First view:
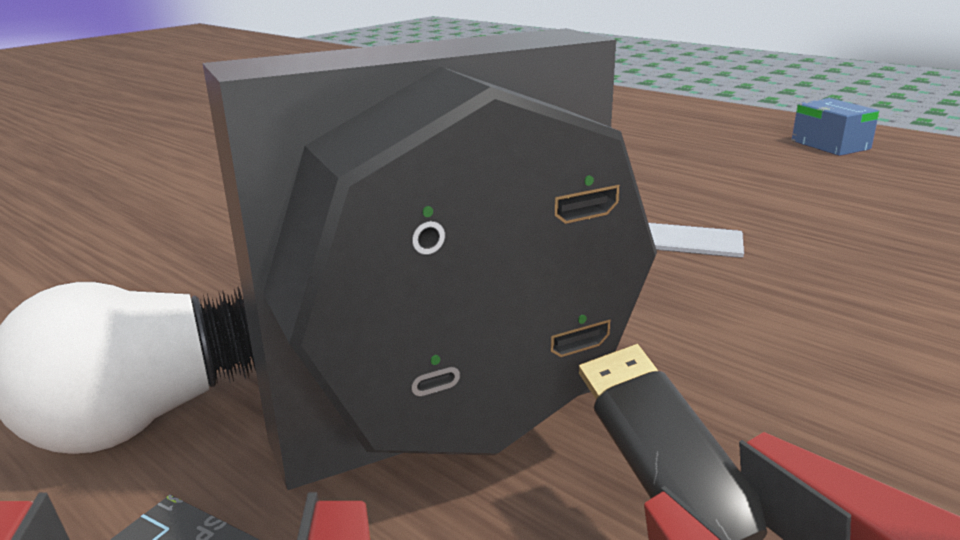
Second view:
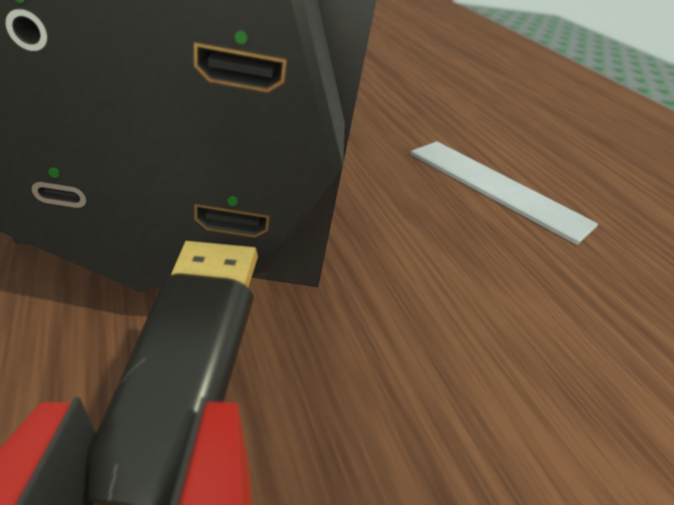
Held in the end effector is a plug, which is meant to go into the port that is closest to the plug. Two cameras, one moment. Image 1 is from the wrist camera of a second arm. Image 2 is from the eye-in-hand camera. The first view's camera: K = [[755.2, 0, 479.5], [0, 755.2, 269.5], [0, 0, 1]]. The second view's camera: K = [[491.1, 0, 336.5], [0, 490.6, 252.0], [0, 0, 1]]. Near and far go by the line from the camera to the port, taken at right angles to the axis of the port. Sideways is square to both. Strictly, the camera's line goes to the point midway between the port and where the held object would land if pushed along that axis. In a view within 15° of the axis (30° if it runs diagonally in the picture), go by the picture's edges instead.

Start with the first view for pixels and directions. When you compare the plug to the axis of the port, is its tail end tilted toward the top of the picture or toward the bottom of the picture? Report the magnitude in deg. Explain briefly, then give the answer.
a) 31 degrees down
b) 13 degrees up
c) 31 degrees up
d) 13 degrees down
Tip at (607, 360)
30 mm back along its center line: (686, 471)
If it were straight, that would be at (703, 439)
The difference has a component of 36.5 px toward the bottom of the picture
At about 5.39 px/mm, that's 36.5 / 5.39 = 6.8 mm
Its tail end leans asin(6.8 / 30) = 13° that way, so its tip points toward the top of the picture
=> d

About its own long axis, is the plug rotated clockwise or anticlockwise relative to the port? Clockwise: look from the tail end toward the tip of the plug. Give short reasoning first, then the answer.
Across its tip, its midline runs from (578, 371) to (636, 350)
Matched to the port, that would run from (579, 367) to (635, 353)
So it's rolled about 10° anticlockwise
=> anticlockwise
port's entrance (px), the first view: (580, 339)
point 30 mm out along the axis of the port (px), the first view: (666, 410)
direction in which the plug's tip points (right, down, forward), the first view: [-0.37, -0.61, 0.70]
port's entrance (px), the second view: (231, 222)
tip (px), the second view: (223, 250)
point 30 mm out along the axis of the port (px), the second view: (195, 323)
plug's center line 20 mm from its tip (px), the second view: (190, 340)
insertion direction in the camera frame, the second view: [0.03, -0.61, 0.80]
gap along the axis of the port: 10.0 mm
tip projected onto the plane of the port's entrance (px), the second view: (233, 222)
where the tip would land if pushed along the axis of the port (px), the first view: (581, 339)
